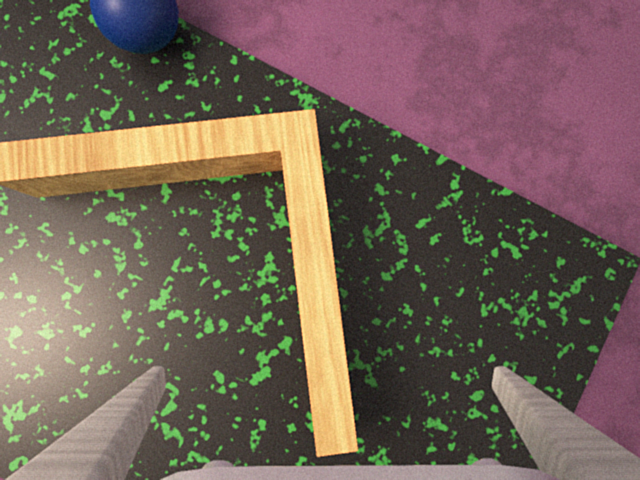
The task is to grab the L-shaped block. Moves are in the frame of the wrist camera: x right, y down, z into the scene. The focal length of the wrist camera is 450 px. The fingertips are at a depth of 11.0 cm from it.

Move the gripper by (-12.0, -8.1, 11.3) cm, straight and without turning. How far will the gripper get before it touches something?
About 14.8 cm

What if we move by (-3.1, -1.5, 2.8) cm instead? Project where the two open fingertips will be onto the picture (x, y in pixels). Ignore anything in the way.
(93, 300) and (356, 301)

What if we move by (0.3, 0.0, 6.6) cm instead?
(231, 326) and (436, 326)

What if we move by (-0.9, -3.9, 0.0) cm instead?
(128, 214) and (456, 218)
